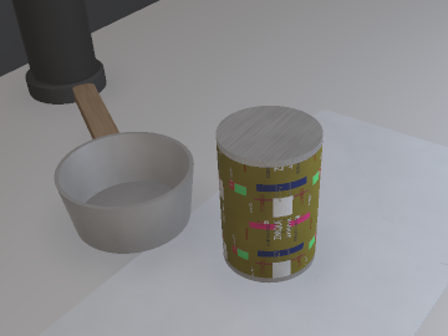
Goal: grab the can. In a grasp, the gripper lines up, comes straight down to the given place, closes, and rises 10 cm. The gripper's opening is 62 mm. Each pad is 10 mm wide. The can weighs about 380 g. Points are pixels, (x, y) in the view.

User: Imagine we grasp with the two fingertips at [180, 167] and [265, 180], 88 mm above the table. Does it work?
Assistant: No
